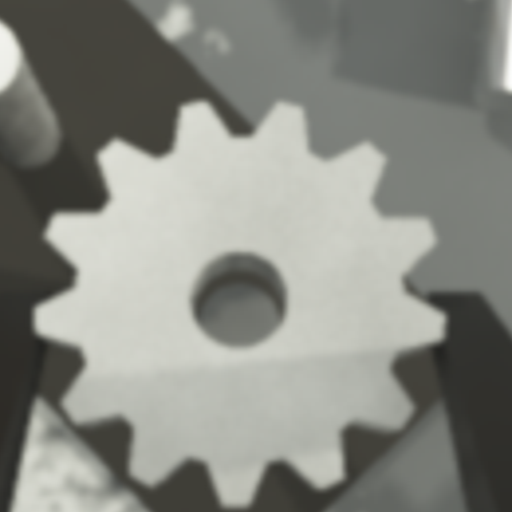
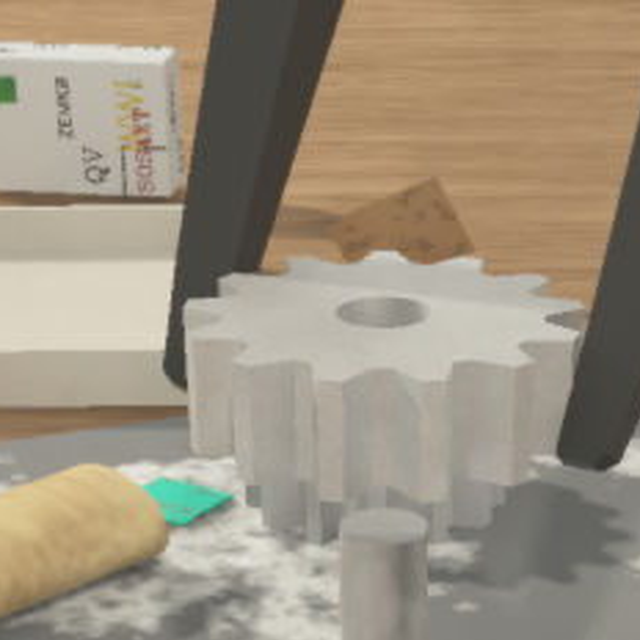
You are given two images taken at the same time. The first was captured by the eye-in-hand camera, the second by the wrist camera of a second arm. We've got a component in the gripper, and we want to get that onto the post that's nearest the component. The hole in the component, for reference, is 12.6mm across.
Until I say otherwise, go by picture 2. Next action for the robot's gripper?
It's lined up and straight, so guide it straight on.
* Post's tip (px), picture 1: [239, 324]
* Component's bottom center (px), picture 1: [238, 314]
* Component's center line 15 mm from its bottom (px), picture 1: [239, 300]
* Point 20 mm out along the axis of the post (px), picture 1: [239, 308]
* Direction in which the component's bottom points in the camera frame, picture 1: [0.03, 0.09, 1.00]
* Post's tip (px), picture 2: [383, 526]
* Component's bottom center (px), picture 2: [383, 425]
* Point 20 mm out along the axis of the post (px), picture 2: [383, 387]
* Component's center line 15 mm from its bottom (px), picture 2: [383, 317]
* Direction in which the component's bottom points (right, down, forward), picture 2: [0.00, 0.86, 0.52]
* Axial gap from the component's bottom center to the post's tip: 14.6 mm
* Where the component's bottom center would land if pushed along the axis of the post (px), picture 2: [383, 526]
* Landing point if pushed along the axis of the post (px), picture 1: [238, 325]
